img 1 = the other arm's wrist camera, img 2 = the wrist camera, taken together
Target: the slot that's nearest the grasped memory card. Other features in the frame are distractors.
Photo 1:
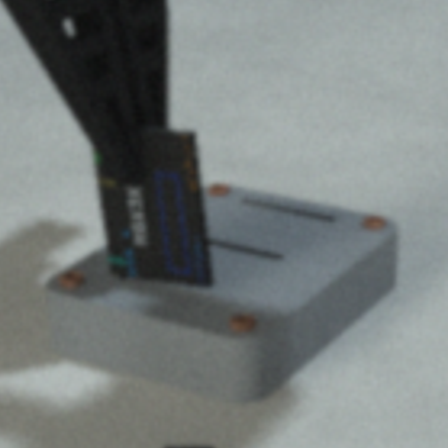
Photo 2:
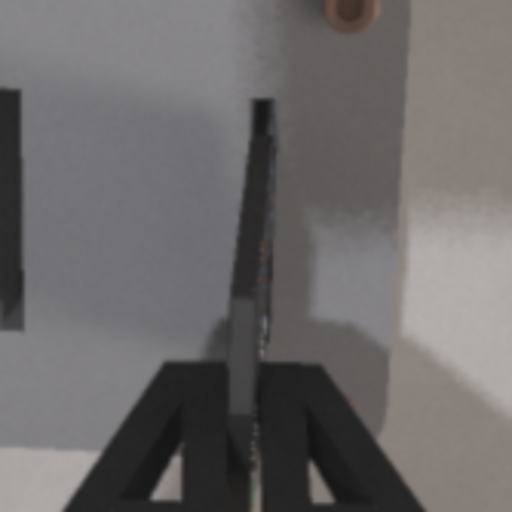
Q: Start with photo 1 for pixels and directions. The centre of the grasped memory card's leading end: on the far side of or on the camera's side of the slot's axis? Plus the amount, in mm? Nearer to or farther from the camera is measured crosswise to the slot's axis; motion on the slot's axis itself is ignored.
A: 1.4 mm to the far side
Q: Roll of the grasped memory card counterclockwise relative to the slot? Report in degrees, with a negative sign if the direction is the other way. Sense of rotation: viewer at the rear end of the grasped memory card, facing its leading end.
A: 0
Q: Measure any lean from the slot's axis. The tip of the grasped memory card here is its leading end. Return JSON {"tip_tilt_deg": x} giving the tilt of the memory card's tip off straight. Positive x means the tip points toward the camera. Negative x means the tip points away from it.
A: {"tip_tilt_deg": 3}
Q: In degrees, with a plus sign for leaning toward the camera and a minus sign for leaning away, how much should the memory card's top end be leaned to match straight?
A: +3°
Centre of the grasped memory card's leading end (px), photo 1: [161, 280]
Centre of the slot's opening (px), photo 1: [171, 288]
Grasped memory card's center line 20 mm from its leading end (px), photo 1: [148, 186]
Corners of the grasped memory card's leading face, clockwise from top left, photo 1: [110, 275], [116, 271], [214, 285], [208, 289]
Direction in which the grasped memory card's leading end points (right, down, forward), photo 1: [0.08, 0.91, 0.41]
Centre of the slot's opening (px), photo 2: [260, 223]
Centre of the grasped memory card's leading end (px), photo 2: [258, 251]
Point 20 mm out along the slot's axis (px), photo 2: [250, 305]
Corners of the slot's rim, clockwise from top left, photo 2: [250, 97], [278, 98], [269, 343], [243, 342]
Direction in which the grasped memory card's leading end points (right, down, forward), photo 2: [0.07, -0.42, 0.91]
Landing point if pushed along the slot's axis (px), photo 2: [258, 246]
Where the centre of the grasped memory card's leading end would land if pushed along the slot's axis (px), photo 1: [162, 286]
